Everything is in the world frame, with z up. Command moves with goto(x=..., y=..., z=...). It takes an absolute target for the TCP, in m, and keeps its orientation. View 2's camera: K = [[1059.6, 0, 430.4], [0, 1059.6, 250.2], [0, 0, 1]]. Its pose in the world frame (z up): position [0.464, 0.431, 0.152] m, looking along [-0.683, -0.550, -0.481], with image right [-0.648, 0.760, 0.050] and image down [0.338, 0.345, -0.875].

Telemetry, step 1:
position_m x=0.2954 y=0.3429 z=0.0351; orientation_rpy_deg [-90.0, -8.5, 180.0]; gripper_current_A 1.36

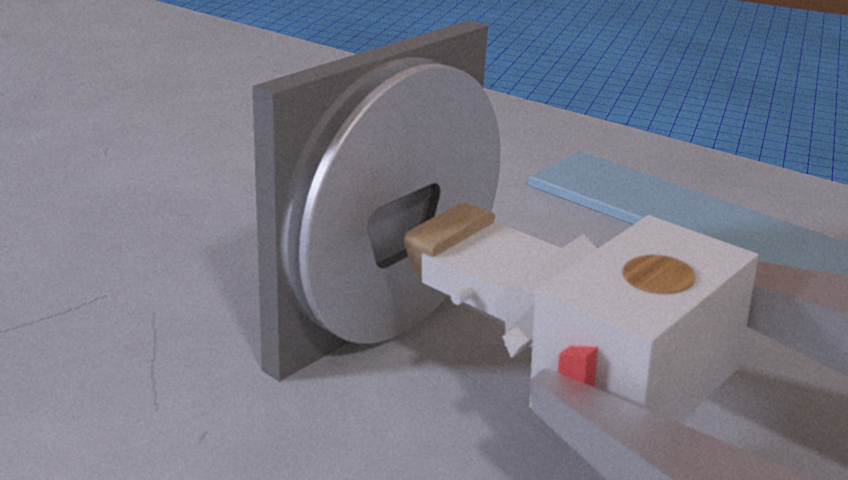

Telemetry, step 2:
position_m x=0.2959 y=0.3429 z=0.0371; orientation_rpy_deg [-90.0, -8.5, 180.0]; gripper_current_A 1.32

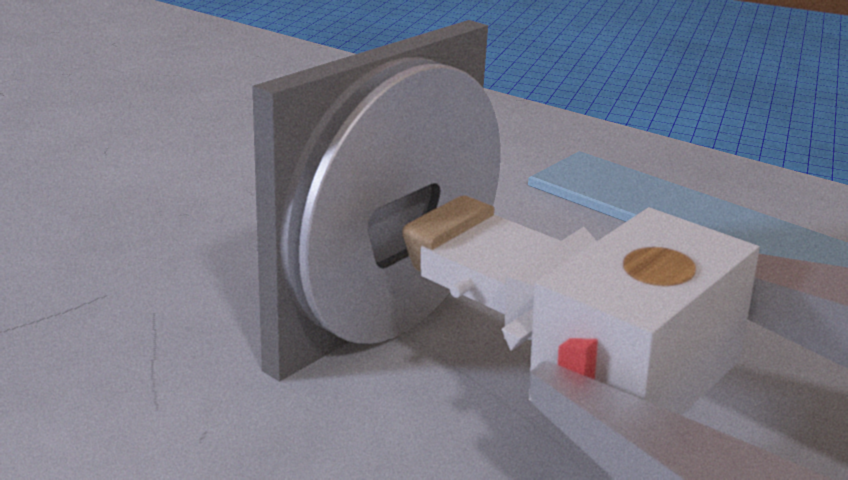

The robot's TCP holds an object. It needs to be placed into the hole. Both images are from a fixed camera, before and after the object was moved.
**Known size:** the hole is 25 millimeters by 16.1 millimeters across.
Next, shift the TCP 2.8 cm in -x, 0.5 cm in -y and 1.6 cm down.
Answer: goto(x=0.2679, y=0.3379, z=0.0211)
